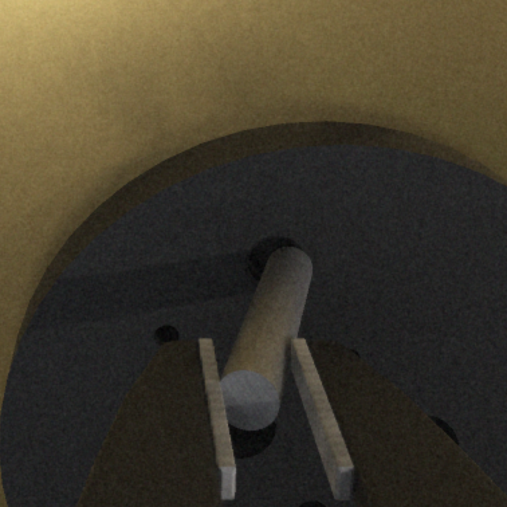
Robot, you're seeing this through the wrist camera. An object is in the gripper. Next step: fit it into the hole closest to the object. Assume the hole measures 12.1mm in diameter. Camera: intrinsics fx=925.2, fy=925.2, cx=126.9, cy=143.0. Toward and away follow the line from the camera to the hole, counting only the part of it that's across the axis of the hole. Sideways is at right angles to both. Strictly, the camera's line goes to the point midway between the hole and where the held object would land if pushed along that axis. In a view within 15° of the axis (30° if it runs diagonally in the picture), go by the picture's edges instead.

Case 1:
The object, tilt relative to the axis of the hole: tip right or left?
Right
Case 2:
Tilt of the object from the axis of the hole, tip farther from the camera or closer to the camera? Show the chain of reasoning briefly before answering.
Tip at [289, 268]
50 mm back along its center line: [260, 357]
If it were straight, that would be at [336, 382]
The difference has a component of 43.1 px closer to the camera
At about 4.98 px/mm, that's 43.1 / 4.98 = 8.7 mm
Its rear end leans asin(8.7 / 50) = 10° that way, so its tip points farther from the camera
So: Farther
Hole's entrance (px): [275, 264]
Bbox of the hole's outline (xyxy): [249, 239, 301, 287]
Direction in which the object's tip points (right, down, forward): [0.27, -0.19, 0.94]
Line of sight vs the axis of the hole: 25°
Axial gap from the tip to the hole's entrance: 2.5 mm
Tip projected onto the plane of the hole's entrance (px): [287, 264]
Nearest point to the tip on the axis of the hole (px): [276, 268]
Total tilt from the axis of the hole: 16°
